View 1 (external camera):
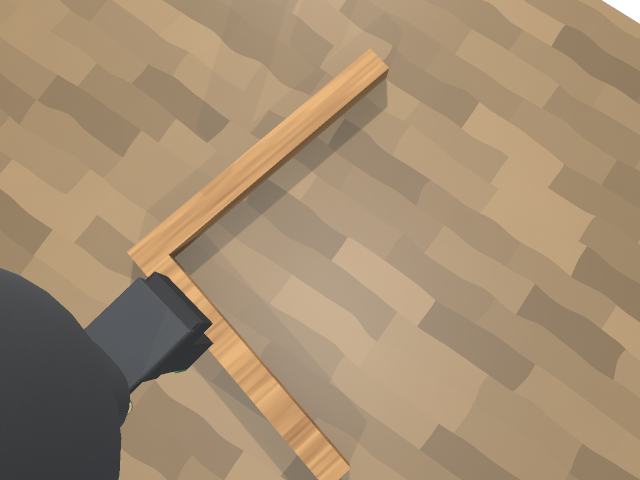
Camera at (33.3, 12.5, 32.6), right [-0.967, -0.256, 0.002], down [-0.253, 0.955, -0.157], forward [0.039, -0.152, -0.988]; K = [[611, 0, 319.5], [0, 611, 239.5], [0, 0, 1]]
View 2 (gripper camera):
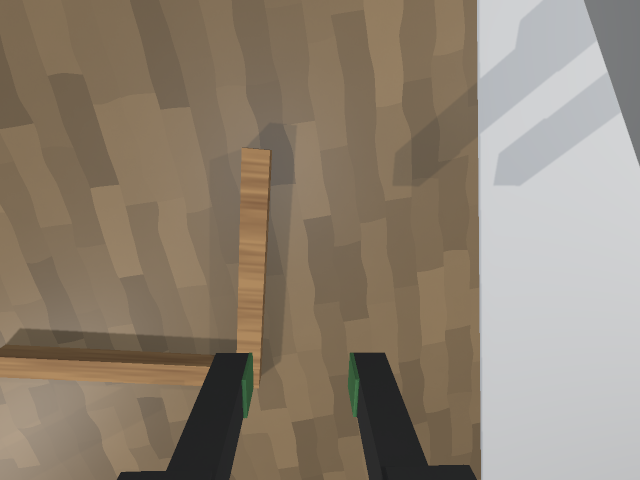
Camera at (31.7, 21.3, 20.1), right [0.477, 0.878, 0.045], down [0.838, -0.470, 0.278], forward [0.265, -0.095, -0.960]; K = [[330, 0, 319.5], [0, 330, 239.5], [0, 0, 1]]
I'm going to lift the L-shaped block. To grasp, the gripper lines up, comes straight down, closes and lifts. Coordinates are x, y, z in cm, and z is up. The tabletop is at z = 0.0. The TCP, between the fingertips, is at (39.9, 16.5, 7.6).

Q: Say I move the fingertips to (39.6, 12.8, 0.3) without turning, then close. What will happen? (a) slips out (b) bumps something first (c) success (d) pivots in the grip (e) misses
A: c

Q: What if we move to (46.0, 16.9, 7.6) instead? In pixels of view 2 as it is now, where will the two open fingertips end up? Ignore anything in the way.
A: (326, 459) and (411, 457)

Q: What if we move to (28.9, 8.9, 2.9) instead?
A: (24, 214) and (109, 216)

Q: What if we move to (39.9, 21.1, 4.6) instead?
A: (338, 292) and (419, 292)

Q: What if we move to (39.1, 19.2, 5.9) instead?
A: (297, 308) and (385, 308)

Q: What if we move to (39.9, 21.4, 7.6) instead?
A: (351, 320) and (448, 320)

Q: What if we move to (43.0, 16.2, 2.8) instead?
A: (288, 355) and (357, 355)

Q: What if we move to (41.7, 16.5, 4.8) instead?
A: (279, 359) and (356, 359)
